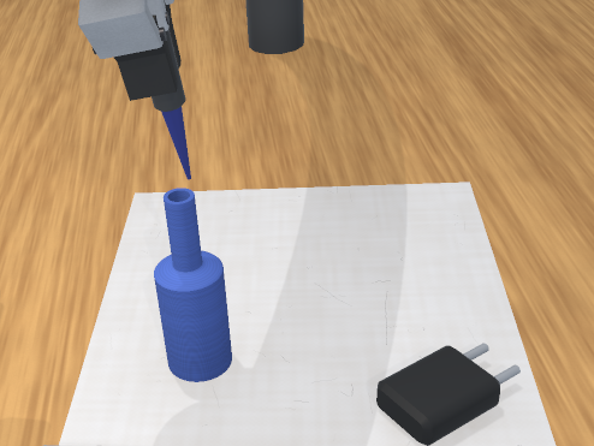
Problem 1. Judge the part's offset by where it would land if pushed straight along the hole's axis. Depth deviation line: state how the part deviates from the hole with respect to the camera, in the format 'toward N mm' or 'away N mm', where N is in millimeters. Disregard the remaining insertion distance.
toward 5.2 mm

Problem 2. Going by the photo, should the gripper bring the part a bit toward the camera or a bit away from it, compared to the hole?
A bit away from the camera, 5.2 mm.

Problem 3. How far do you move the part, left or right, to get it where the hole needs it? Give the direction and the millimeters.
5.3 mm left

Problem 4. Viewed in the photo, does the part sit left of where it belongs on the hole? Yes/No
No

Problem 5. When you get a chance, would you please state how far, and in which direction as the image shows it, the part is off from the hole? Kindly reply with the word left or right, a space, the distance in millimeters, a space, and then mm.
right 5.3 mm

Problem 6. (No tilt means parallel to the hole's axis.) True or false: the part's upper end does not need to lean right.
false

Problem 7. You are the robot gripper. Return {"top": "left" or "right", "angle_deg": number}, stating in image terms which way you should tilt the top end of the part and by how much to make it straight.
{"top": "right", "angle_deg": 7}

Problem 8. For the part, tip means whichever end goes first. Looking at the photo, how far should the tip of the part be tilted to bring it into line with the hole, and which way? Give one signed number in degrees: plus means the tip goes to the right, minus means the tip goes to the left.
-7°
